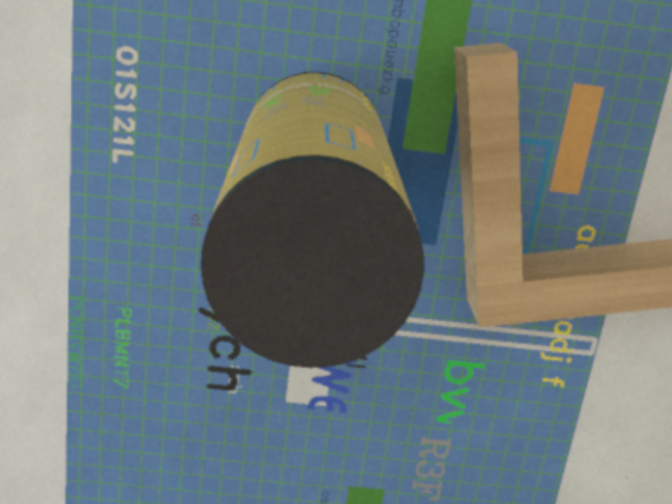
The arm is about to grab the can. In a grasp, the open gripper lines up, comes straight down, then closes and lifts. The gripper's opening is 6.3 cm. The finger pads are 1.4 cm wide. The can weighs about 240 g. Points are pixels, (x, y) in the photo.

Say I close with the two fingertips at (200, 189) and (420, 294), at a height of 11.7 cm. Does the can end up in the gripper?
Yes
